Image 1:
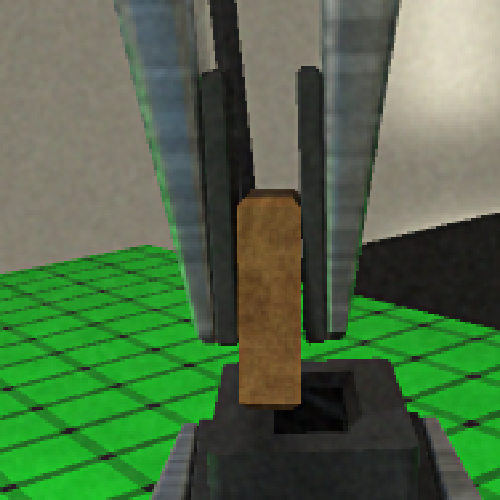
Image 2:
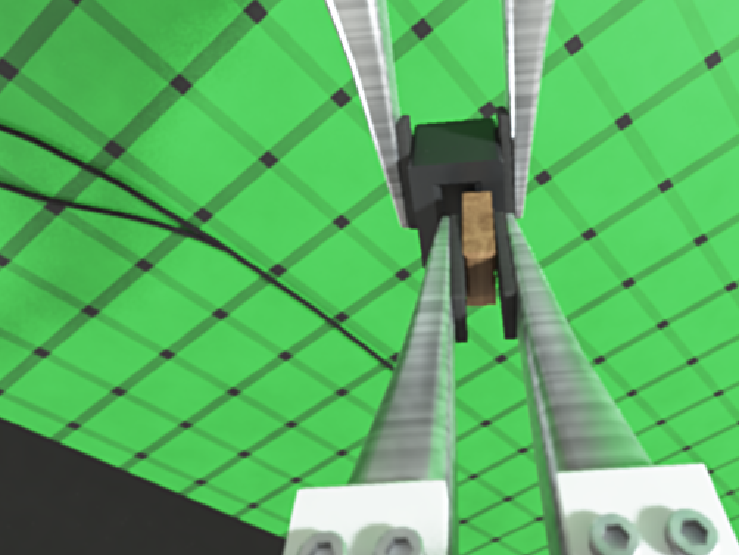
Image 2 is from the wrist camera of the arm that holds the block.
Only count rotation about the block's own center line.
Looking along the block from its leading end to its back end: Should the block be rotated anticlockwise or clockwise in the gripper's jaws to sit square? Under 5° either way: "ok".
ok

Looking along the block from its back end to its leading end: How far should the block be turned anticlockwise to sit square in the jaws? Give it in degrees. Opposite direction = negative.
0.0

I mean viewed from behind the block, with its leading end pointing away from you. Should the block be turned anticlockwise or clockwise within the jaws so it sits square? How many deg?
0.0°

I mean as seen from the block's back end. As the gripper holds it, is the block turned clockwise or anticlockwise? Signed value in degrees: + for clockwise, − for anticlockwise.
0.0
